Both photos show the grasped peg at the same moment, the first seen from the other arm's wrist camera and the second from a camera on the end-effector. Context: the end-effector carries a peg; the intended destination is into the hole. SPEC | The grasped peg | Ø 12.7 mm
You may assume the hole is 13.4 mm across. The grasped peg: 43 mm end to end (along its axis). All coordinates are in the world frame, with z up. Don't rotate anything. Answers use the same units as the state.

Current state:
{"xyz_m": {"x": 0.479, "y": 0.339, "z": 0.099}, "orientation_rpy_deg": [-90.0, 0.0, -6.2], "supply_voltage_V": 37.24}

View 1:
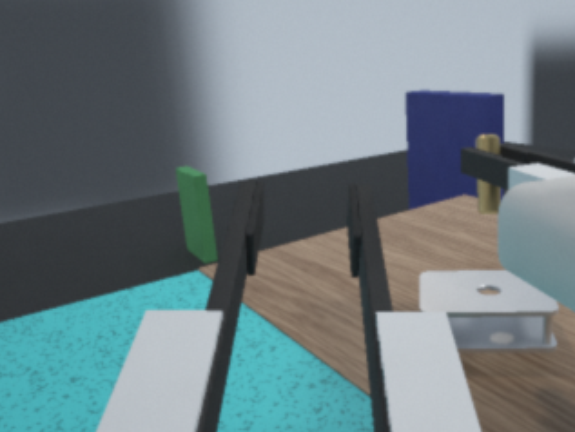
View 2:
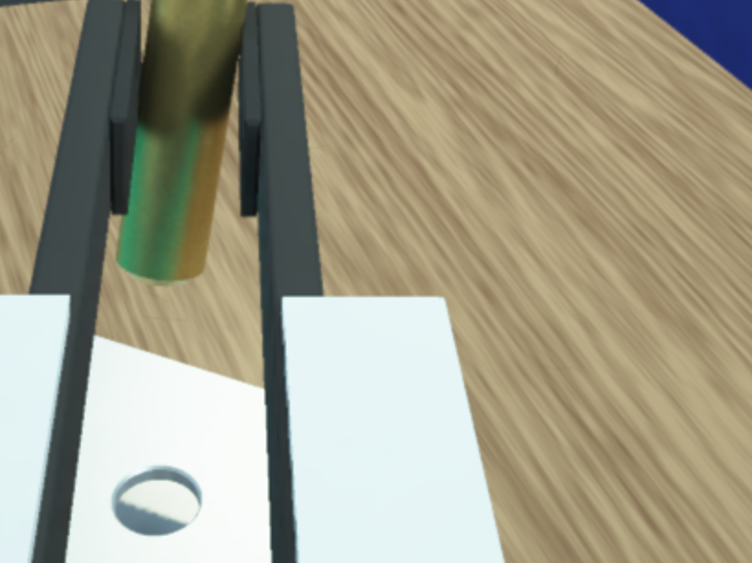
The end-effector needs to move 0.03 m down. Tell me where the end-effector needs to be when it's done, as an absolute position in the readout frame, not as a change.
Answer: {"x": 0.479, "y": 0.339, "z": 0.069}
